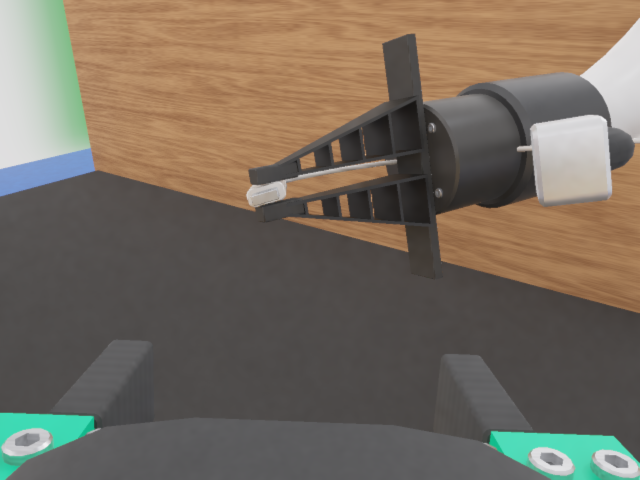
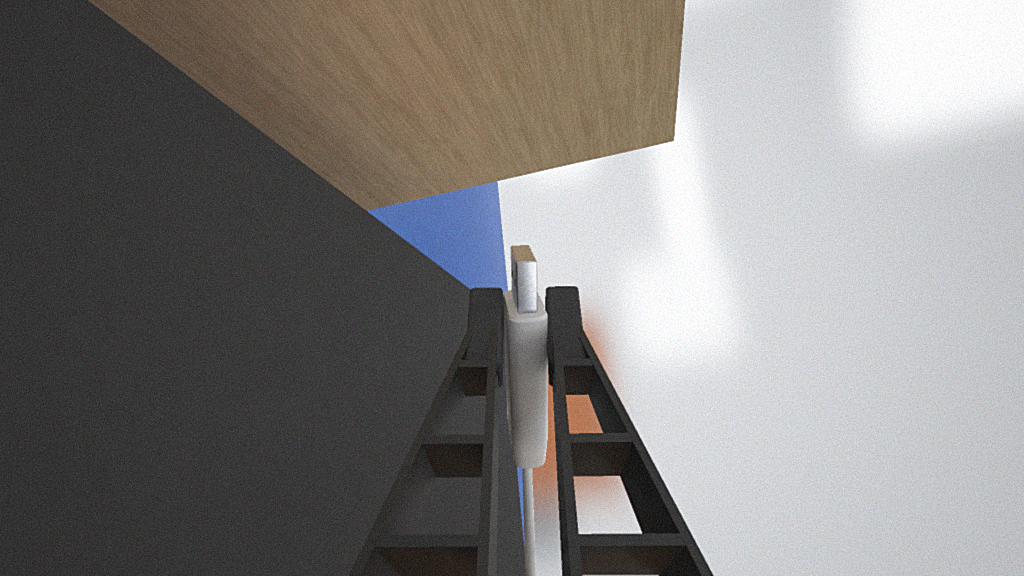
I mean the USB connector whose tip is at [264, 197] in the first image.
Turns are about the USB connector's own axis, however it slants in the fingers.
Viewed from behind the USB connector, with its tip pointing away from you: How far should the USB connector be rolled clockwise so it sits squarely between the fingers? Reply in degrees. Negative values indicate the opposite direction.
-7
